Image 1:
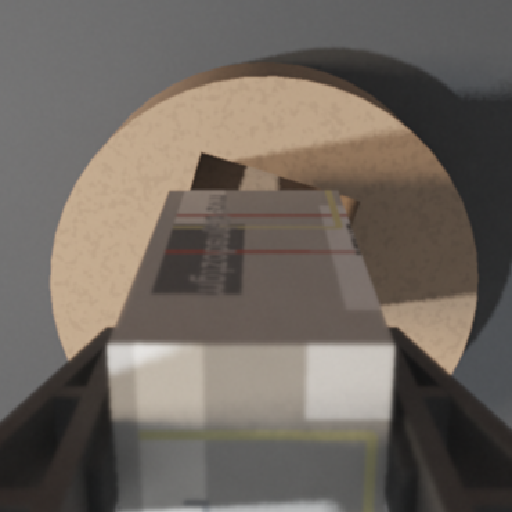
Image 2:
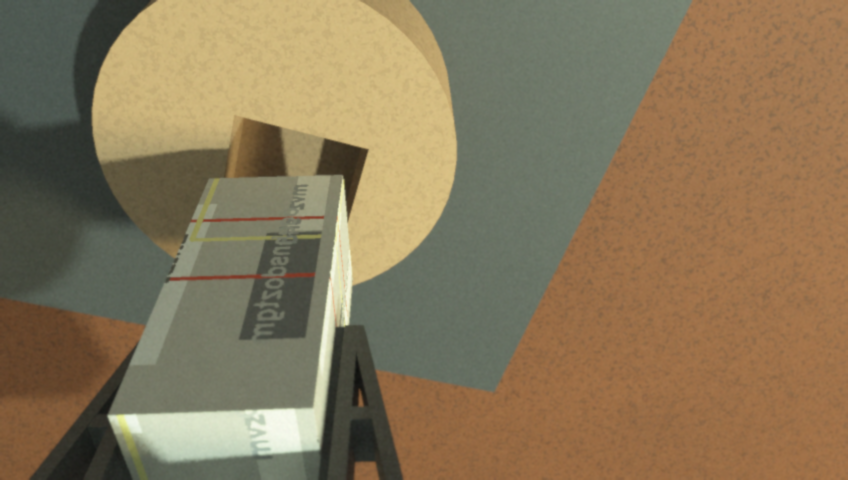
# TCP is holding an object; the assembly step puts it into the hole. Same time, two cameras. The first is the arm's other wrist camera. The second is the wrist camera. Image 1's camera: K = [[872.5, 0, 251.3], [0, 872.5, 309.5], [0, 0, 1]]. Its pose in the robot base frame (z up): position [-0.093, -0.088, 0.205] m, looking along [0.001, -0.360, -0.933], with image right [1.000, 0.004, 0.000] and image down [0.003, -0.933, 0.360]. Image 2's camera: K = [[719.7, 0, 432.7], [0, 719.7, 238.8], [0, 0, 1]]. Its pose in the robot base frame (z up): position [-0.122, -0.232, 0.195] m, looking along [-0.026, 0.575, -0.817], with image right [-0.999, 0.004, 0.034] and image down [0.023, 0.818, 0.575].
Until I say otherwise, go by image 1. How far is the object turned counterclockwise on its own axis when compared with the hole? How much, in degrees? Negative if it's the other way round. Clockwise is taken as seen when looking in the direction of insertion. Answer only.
17.5
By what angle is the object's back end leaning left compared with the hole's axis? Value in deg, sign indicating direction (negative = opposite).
0.3
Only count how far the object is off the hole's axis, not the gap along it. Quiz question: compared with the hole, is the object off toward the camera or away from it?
Toward it
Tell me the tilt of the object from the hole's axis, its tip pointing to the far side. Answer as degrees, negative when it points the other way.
-0.2
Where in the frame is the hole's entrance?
(256, 253)
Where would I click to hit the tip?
(253, 269)
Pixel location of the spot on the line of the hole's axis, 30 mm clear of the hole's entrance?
(257, 307)
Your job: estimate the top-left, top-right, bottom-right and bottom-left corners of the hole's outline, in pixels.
(201, 151), (360, 201), (306, 347), (156, 302)
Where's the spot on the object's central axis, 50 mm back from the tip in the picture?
(251, 396)
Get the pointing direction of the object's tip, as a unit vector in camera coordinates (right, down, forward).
[0.01, -0.36, 0.93]
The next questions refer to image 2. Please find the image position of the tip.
(284, 231)
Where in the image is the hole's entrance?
(290, 188)
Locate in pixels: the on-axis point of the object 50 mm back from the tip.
(247, 393)
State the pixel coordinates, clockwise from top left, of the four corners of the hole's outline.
(234, 114), (369, 149), (339, 253), (215, 225)
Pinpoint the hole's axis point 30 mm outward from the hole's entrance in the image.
(272, 261)
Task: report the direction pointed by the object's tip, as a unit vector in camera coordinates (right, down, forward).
[-0.04, -0.57, 0.82]
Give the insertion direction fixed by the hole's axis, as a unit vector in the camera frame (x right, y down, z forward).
[-0.03, -0.57, 0.82]
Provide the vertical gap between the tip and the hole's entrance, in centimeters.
1.60 cm
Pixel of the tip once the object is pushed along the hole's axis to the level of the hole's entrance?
(293, 195)
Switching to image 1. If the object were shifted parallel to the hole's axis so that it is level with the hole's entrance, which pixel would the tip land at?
(253, 244)
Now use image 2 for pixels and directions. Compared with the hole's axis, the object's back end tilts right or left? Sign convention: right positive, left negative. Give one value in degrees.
0.3
